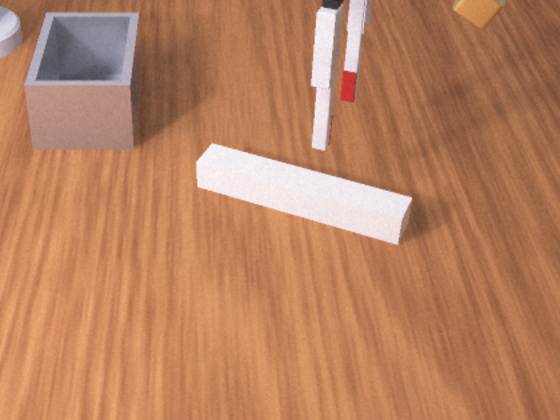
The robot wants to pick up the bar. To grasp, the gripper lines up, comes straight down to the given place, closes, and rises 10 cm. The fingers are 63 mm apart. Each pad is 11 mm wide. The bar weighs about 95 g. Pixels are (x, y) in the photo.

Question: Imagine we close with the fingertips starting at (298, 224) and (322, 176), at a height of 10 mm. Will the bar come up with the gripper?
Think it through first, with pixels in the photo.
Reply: Way in: clear.
The fingers overlap it by 14 mm from their tips.
Width at the pads: 27 mm
Once gripped, the pads press on it about 5° from head-on.
Weight: about 95 g
Center of mass: (301, 192), 9 mm horizontally from the middle of where it's gripped
The pads can hold that.
Answer: Yes.
